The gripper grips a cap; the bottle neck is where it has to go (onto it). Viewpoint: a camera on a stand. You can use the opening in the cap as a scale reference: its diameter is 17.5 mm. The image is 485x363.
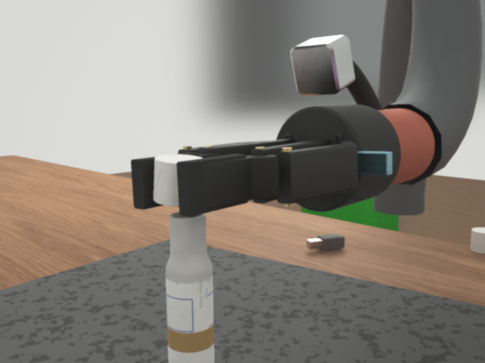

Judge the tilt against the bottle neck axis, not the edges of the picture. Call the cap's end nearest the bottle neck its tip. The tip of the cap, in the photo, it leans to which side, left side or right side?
left

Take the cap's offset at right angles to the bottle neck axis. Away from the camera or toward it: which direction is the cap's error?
Toward the camera.

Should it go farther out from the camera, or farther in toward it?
Farther out from the camera, 3.6 mm.

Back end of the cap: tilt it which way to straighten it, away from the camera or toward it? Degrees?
Away from the camera, 4°

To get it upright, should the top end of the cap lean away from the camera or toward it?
away

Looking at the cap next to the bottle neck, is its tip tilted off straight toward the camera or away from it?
Its tip is tilted off away from the camera.

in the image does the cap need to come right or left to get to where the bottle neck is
right

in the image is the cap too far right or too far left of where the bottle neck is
too far left

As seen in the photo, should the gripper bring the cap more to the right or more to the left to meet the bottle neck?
It should bring it more to the right.
